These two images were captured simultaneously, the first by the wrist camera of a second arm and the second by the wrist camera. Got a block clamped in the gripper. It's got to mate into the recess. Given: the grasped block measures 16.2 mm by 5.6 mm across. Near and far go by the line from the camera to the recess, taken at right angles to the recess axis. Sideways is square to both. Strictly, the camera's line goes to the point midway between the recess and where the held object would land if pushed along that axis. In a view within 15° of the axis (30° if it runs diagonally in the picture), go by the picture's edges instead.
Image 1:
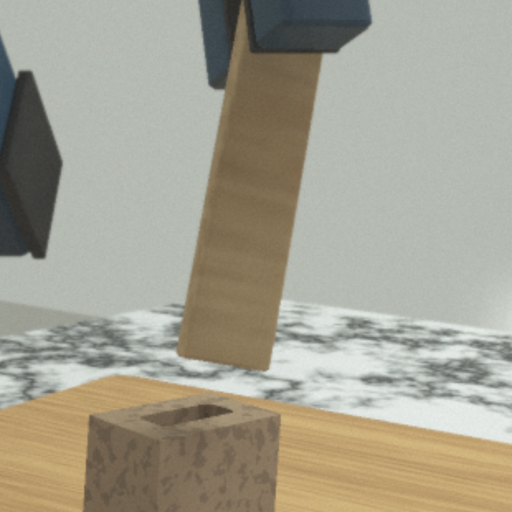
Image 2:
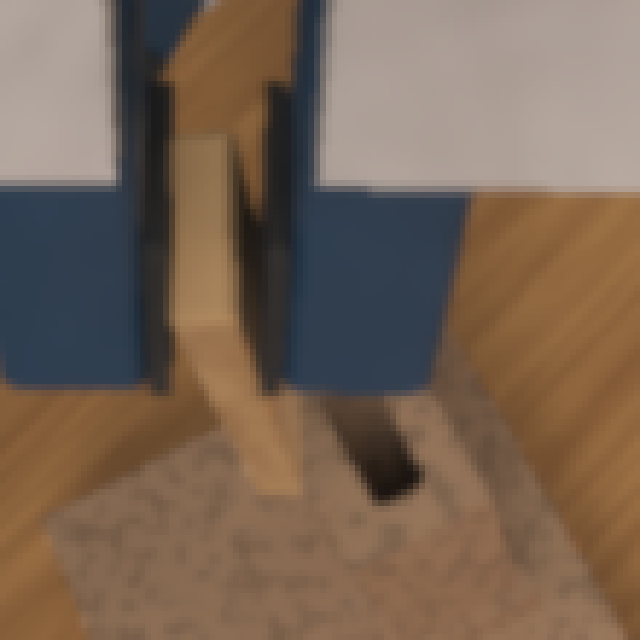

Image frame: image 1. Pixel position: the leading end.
[222, 364]
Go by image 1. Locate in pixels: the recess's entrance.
[187, 414]
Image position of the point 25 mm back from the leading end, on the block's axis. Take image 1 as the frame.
[247, 225]
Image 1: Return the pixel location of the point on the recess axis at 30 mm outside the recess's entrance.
[198, 251]
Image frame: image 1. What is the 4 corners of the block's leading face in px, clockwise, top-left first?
[178, 356], [256, 369], [265, 371], [186, 358]
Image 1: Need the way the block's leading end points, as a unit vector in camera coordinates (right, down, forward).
[-0.17, 0.97, -0.18]
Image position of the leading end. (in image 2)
[279, 430]
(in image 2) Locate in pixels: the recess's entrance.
[372, 439]
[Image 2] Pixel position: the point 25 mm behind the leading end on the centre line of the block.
[260, 382]
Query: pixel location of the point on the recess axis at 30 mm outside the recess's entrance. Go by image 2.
[325, 341]
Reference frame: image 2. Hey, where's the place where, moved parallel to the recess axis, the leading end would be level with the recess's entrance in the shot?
[299, 463]
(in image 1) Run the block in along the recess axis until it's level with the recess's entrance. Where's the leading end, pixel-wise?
[218, 428]
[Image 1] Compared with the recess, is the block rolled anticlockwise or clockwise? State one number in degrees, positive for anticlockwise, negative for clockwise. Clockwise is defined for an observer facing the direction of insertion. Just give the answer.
-24
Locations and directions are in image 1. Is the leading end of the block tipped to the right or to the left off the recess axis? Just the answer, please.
Left
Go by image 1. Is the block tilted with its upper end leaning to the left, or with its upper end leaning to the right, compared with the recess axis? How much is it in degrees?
7° right
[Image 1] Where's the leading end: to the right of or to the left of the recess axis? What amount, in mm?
5.6 mm right
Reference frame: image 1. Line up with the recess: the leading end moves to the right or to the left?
Left
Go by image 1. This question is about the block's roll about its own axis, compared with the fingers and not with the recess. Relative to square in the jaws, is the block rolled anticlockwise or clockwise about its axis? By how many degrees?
2° anticlockwise
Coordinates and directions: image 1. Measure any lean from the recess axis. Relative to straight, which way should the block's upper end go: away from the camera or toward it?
Its upper end should go toward the camera.
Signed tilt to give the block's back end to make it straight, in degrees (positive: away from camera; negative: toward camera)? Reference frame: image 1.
-11°
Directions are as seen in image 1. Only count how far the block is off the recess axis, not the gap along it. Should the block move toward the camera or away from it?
away
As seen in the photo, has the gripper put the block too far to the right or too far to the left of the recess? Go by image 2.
It has put it too far to the left.
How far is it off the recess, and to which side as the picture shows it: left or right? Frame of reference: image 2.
9.8 mm to the left
